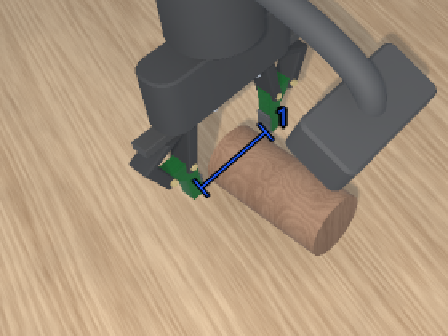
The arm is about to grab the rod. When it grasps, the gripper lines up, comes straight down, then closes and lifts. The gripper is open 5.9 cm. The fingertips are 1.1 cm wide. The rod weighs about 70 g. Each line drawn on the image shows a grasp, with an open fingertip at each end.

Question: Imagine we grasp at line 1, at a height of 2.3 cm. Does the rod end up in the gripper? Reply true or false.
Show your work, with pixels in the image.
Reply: Open fingertips: (200, 187) and (265, 132)
Way in: clear.
The fingers overlap it by 1.9 cm from their tips.
Width at the pads: 4.1 cm
Once gripped, the pads press on it about 5° from head-on.
Weight: about 70 g
Center of mass: (281, 188), 4.0 cm horizontally from the middle of where it's gripped
The pads can hold that.
Answer: true
